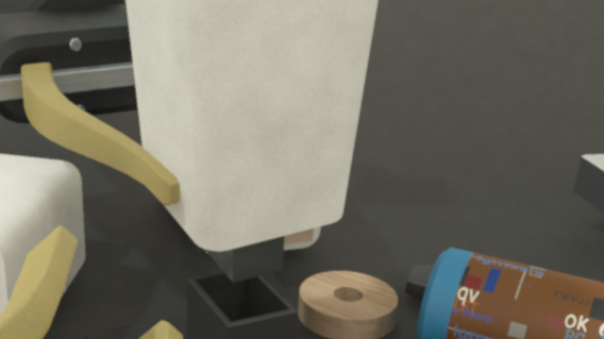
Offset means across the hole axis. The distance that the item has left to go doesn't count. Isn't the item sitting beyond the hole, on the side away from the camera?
Yes

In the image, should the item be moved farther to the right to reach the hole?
Yes

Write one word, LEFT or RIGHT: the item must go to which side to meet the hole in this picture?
RIGHT

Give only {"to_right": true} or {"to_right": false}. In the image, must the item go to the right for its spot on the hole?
{"to_right": true}

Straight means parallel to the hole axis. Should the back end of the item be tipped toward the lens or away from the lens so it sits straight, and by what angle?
Away from the lens, 6°

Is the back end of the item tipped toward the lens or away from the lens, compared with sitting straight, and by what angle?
Toward the lens, 6°

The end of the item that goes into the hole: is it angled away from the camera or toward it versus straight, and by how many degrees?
Away from the camera, 6°
